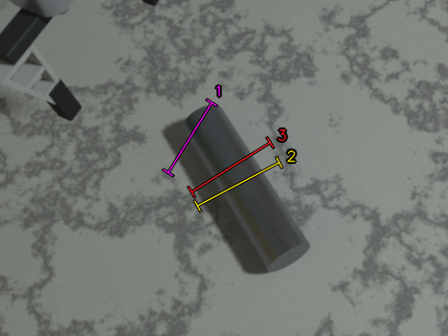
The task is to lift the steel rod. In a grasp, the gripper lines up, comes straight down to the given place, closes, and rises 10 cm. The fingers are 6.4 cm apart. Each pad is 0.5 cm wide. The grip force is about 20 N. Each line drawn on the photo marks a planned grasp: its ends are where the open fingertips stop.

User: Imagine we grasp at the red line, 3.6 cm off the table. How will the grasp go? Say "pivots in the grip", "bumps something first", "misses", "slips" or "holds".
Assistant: misses
